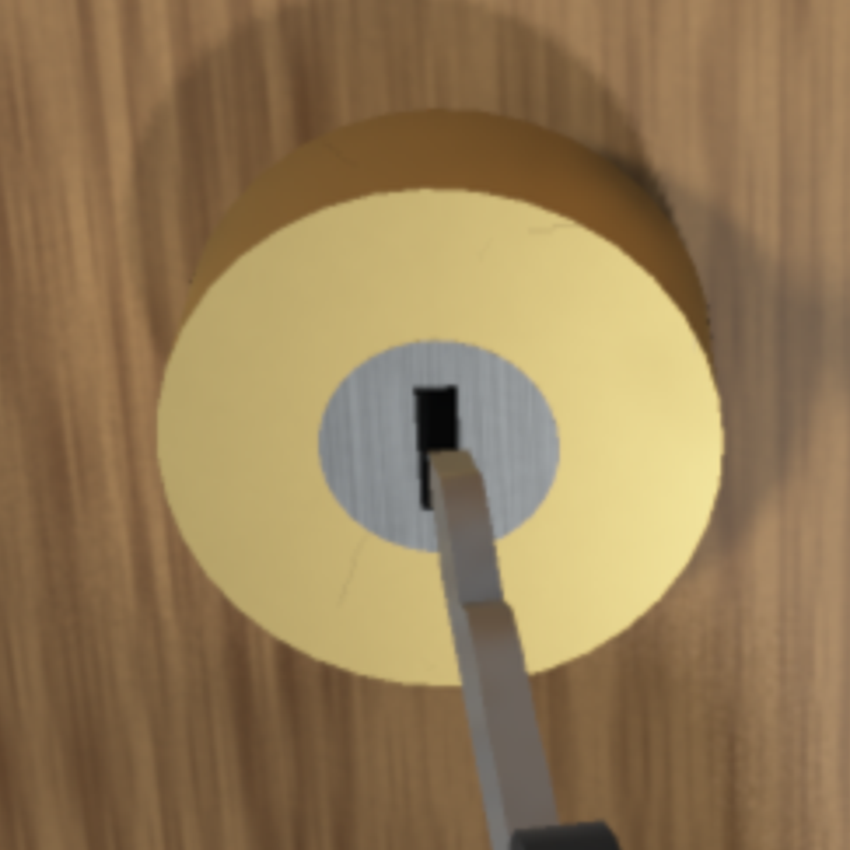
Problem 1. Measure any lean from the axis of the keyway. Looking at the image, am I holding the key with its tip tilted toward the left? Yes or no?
Yes
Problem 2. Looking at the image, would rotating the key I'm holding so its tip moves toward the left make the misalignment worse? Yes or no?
Yes
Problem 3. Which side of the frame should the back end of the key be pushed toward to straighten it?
Left
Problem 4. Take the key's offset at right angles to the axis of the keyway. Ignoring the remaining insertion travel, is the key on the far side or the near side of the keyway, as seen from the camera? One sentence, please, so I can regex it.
It is on the near side.
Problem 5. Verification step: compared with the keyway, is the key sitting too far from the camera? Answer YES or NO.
NO
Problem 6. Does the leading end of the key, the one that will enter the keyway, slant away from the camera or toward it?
away
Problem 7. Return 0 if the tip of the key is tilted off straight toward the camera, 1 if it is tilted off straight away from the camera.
1
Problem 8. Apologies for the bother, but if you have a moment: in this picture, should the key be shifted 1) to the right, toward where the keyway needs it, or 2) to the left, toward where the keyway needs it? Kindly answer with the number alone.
2
